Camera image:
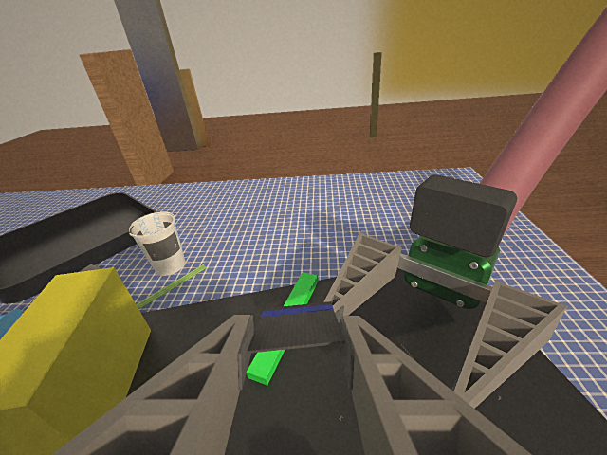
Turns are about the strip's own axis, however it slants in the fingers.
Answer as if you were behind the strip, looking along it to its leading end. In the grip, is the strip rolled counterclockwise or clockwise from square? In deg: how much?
6.6° counterclockwise
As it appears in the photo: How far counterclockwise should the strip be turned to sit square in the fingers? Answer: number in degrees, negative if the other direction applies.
-6.6
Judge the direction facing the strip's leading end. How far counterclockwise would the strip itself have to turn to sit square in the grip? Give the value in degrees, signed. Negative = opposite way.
+6.6
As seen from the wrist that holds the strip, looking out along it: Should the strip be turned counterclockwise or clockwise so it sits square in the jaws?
clockwise
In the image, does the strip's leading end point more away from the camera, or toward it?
away
